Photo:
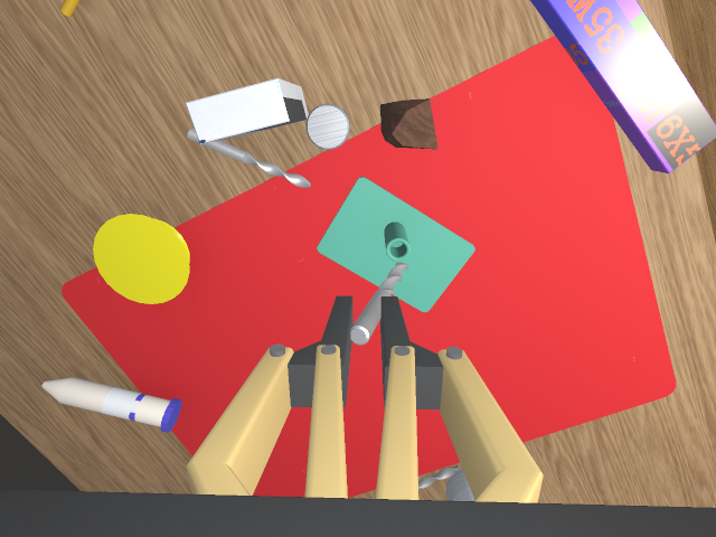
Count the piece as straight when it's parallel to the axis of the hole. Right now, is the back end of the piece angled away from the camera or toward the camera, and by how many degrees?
Toward the camera, 6 degrees
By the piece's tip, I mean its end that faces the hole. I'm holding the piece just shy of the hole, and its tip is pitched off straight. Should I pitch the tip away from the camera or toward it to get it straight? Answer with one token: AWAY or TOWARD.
TOWARD
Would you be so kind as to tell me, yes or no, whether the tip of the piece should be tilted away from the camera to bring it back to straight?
No
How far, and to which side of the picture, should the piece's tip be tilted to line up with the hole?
14° to the left
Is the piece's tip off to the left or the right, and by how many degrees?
The right, 14°
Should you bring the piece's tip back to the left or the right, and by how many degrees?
The left, 14°
